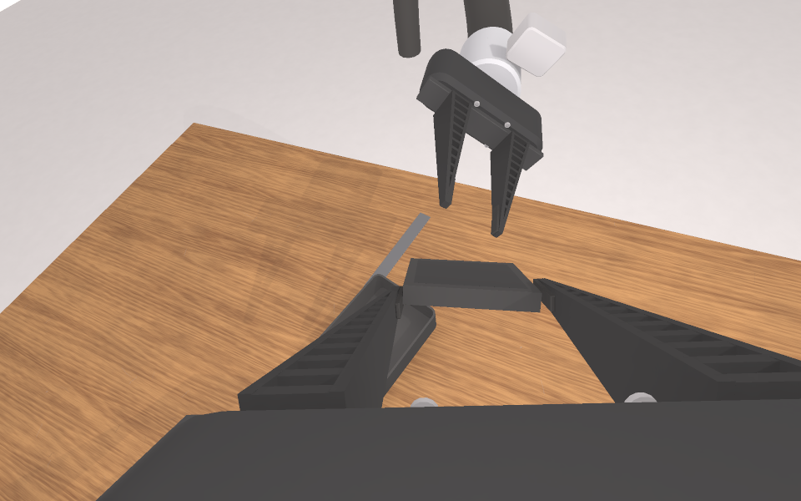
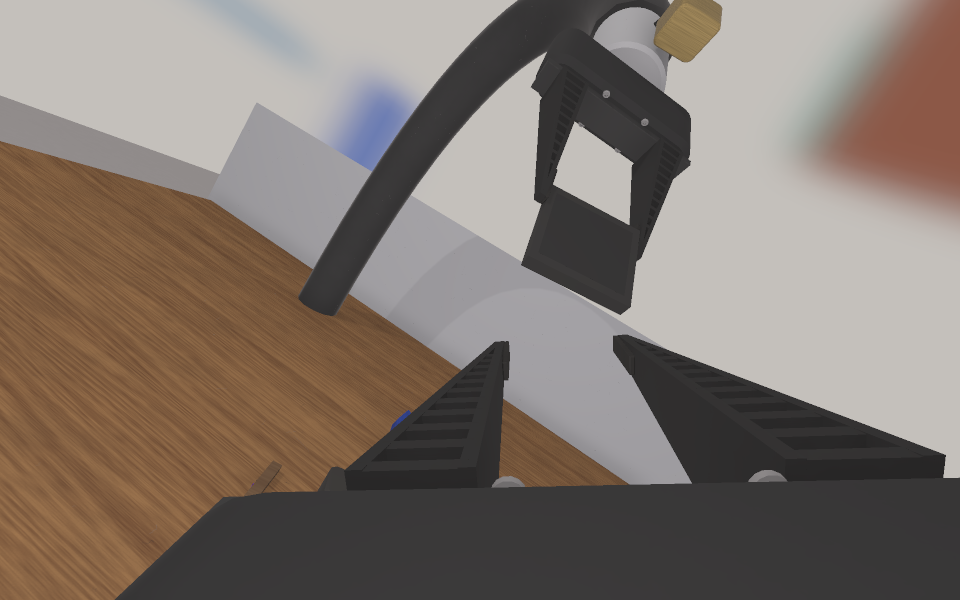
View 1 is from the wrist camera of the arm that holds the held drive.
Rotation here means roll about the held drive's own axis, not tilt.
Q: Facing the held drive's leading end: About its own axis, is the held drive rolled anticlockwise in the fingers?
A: yes
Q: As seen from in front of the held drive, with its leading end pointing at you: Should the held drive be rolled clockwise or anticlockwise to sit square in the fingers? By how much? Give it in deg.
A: 6° clockwise
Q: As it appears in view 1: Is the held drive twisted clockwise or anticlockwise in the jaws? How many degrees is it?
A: 6° clockwise
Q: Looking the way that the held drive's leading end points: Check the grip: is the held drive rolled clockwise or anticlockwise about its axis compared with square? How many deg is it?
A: 6° clockwise
